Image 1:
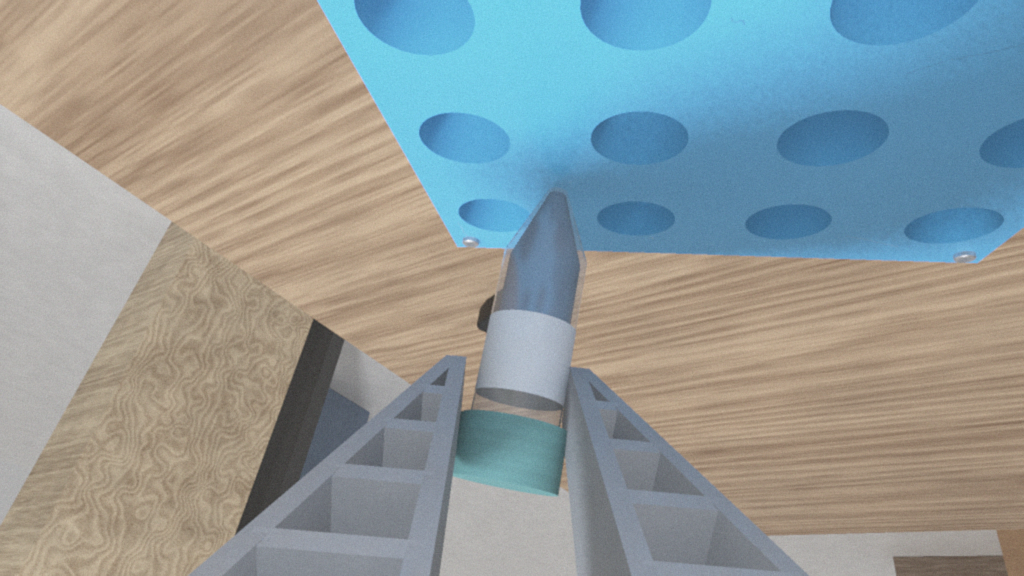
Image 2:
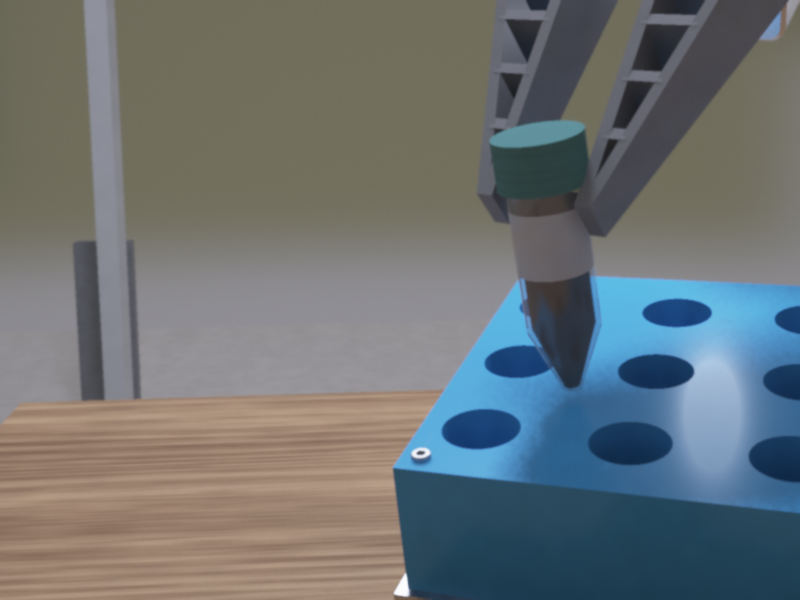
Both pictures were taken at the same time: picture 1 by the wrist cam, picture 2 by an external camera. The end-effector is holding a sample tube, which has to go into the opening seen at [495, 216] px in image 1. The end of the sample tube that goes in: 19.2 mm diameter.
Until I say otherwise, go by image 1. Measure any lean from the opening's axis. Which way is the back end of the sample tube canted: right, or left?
It's canted left.
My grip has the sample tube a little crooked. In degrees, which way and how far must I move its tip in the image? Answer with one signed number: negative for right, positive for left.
5°
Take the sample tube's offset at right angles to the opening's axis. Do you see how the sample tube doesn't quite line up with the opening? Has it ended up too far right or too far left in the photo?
It's ended up too far right.
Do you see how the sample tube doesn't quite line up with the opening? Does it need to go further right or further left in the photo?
It needs to go further left.
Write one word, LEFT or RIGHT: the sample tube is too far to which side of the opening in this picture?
RIGHT
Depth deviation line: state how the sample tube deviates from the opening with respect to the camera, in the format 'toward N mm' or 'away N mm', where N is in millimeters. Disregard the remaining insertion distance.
toward 22.9 mm
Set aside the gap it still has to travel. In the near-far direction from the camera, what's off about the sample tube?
It's too near the camera.
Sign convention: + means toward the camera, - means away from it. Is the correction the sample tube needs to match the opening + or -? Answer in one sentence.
The correction is -.
